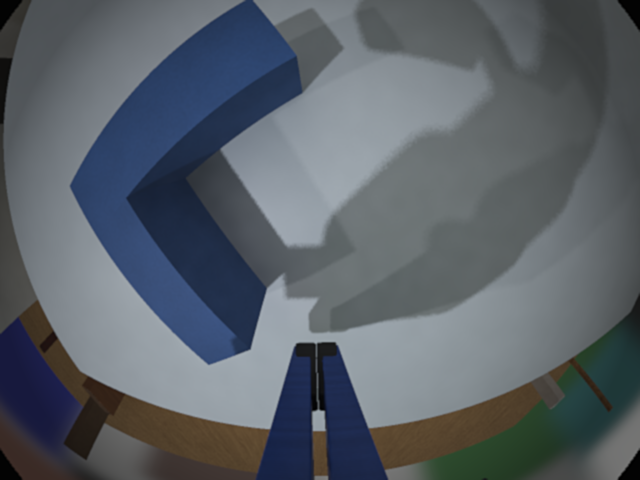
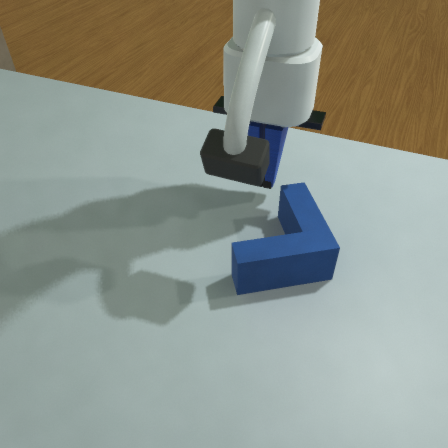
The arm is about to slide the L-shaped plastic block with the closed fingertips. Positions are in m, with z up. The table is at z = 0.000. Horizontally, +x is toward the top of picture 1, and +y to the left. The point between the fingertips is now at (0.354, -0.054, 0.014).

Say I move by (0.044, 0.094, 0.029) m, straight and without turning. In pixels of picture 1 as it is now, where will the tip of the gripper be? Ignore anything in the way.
(57, 290)

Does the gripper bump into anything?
Yes.
